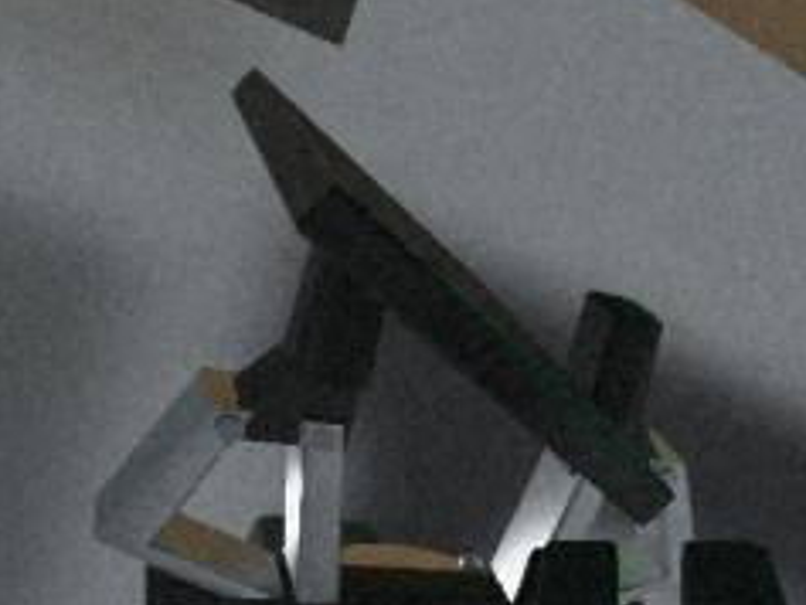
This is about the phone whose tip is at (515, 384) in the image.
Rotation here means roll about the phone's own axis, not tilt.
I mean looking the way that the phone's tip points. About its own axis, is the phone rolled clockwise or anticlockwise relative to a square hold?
anticlockwise
